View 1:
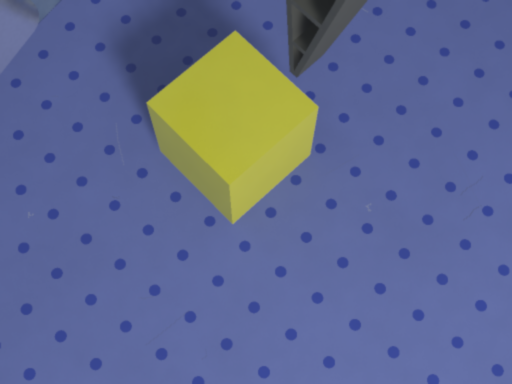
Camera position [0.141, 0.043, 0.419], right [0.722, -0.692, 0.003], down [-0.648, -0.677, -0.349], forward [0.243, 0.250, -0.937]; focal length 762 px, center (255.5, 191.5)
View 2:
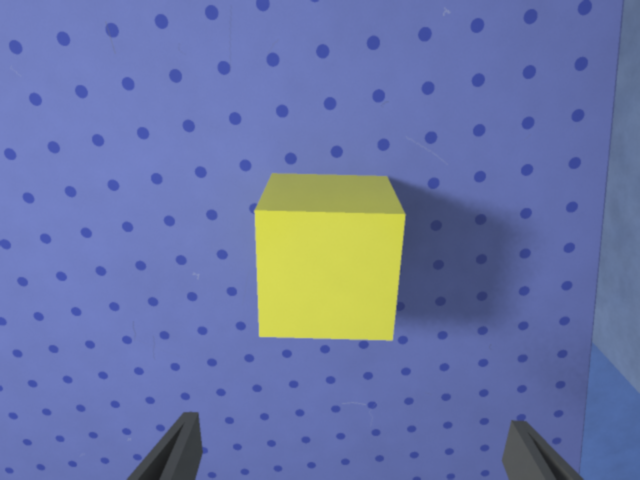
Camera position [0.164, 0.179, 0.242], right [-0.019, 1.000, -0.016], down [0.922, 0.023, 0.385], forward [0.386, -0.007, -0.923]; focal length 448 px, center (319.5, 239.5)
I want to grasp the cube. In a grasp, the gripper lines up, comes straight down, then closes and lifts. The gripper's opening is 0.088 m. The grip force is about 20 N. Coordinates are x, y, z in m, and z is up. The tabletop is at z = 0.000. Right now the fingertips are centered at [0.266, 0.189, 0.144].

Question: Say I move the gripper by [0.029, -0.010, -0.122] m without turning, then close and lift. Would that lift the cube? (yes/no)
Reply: yes
